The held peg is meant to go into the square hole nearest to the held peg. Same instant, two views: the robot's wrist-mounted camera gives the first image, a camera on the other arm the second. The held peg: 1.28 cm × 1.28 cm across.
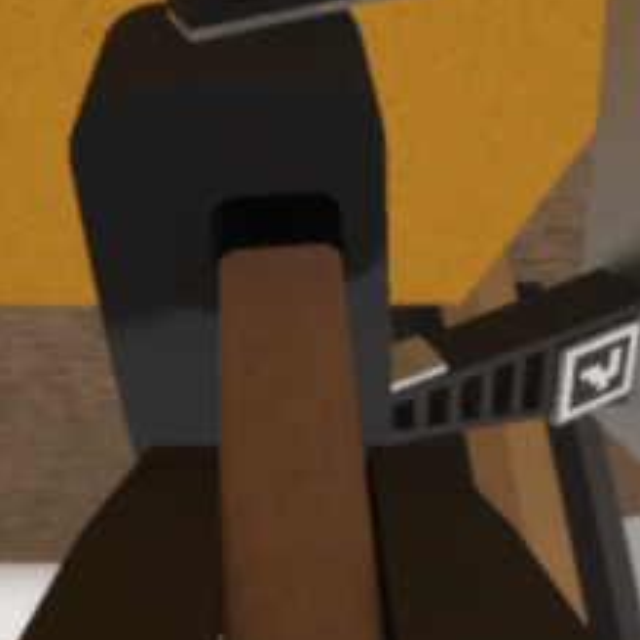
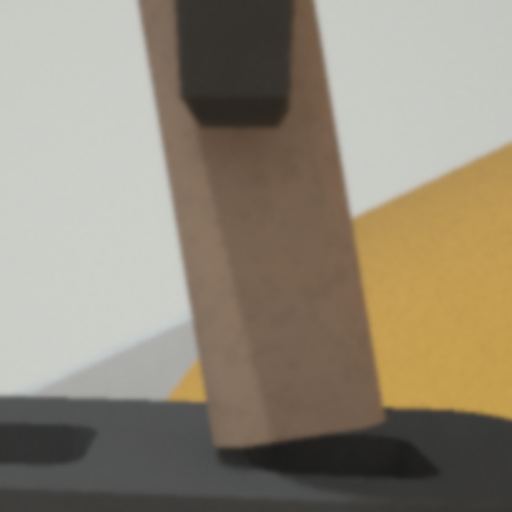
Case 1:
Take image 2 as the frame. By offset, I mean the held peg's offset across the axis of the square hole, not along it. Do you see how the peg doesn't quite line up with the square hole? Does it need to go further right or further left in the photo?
It needs to go further right.

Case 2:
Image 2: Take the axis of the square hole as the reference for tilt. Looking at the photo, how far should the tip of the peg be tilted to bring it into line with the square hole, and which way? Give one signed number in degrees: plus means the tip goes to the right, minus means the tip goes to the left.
-11°
